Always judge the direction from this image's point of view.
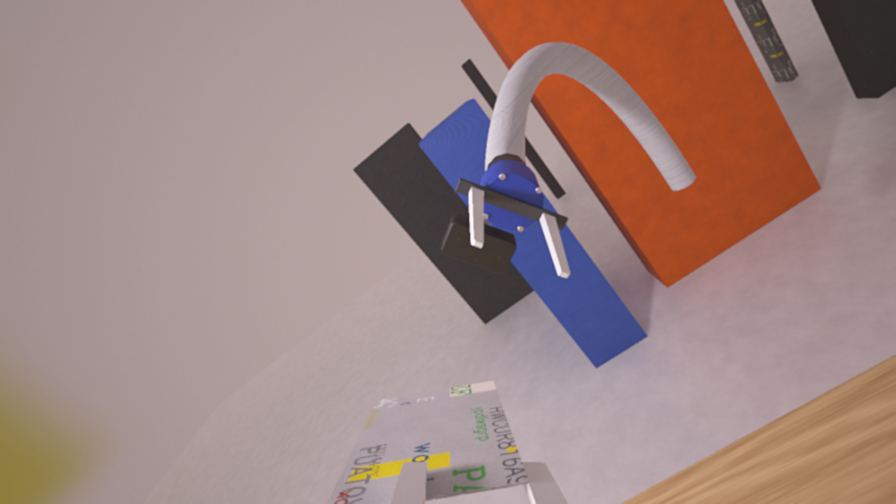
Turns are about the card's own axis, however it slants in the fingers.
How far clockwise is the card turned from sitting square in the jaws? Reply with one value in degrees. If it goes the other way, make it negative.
-10
